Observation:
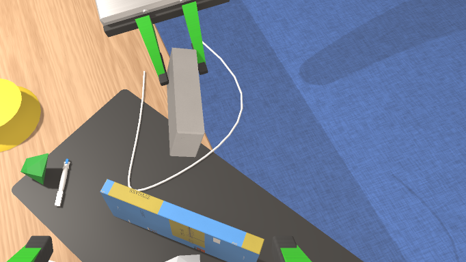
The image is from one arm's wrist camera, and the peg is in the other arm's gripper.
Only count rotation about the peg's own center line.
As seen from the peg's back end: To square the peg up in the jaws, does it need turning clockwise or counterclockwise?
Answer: clockwise
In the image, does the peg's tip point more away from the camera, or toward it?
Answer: toward
